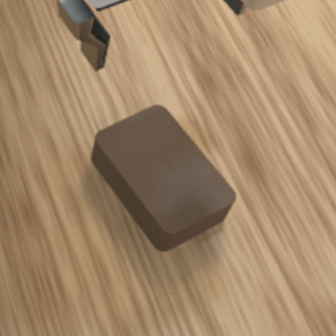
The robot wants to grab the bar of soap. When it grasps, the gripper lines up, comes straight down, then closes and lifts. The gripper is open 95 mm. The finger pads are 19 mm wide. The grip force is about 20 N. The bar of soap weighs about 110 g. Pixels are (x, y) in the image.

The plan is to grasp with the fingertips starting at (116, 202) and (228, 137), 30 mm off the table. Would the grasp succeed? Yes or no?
No
